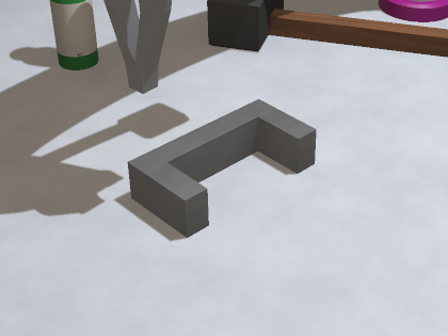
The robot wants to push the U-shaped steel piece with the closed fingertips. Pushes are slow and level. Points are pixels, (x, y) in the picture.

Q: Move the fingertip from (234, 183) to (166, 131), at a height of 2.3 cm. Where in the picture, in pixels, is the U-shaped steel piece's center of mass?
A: (217, 158)

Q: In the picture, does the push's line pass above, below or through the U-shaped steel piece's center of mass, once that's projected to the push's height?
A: Below it

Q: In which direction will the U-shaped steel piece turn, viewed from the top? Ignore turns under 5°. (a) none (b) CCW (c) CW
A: c
